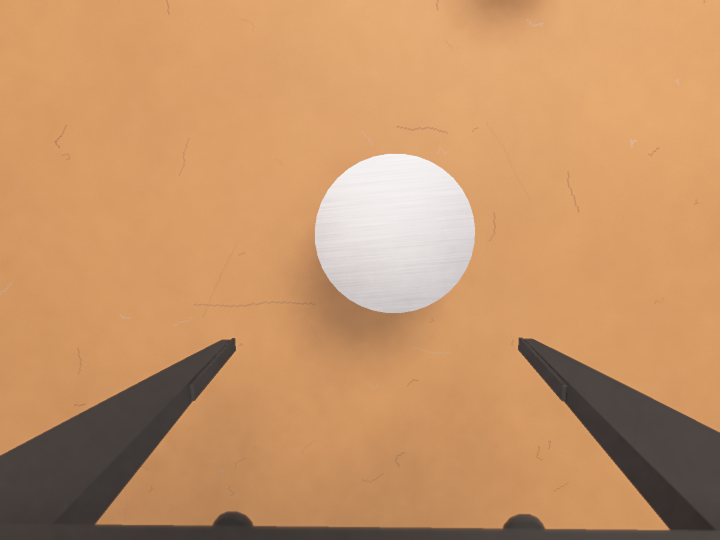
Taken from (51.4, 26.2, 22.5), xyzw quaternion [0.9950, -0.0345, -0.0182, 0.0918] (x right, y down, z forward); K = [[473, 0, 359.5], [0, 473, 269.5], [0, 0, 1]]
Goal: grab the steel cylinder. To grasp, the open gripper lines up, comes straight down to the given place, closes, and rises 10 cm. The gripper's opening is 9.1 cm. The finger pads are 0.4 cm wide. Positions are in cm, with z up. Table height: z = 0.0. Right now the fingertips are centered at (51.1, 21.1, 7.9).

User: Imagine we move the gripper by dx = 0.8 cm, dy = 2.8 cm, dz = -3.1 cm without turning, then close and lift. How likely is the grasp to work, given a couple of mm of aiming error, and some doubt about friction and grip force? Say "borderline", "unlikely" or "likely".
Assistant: likely

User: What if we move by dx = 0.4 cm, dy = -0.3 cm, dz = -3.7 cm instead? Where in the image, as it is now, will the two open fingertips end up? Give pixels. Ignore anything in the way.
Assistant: (272, 320) and (499, 319)

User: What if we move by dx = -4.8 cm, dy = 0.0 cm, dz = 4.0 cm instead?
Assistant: (0, 409) and (367, 410)
